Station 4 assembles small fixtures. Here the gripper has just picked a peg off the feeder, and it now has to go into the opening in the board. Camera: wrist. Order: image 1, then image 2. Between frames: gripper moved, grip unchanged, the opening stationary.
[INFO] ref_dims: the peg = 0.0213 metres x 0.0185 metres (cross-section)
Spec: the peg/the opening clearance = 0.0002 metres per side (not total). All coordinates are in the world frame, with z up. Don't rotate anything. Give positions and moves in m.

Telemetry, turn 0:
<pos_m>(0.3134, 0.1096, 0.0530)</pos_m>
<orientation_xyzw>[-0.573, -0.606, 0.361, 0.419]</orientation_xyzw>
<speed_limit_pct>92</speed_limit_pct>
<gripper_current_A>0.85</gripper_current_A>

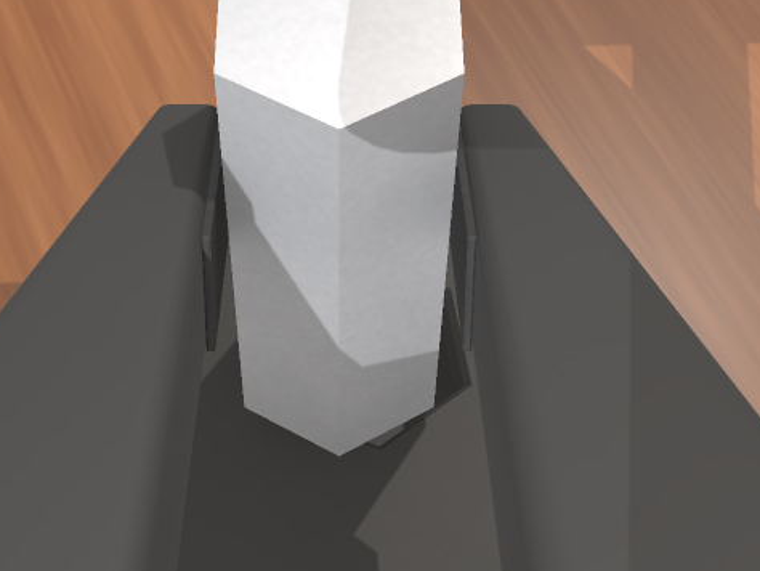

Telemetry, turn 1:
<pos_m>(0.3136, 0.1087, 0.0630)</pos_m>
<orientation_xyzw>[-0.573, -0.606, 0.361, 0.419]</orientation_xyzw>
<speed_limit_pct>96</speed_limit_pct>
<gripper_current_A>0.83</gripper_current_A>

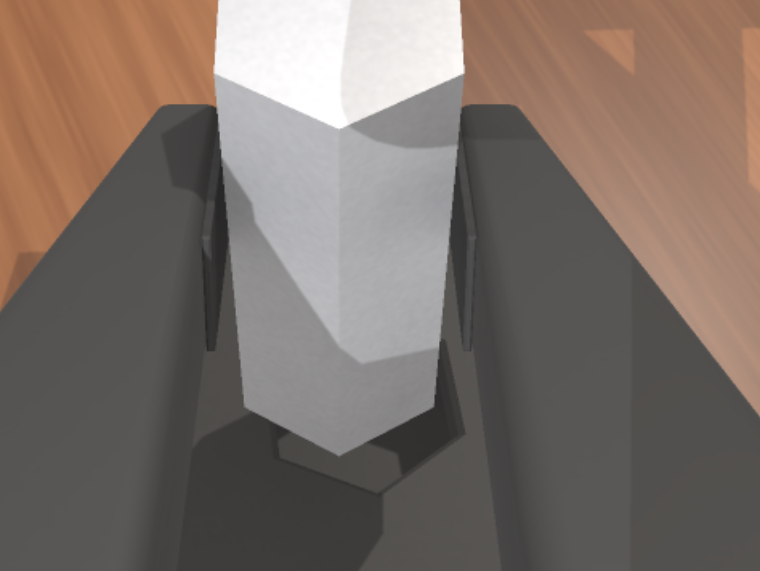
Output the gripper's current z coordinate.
0.0630

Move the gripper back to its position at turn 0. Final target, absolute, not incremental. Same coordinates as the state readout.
(0.3134, 0.1096, 0.0530)

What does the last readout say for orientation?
[-0.573, -0.606, 0.361, 0.419]
